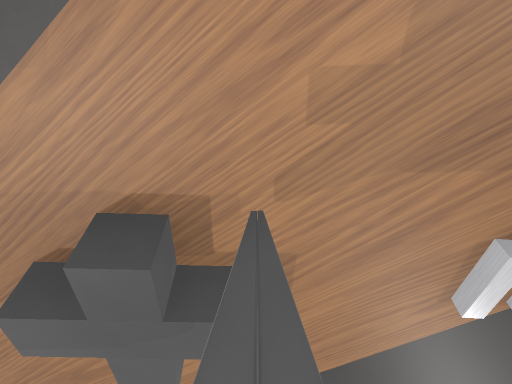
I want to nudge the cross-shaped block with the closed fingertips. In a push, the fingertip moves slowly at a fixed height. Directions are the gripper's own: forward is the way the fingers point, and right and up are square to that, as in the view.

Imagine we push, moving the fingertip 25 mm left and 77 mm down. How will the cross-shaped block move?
It slides, and turns clockwise by about 40° (seen from above).
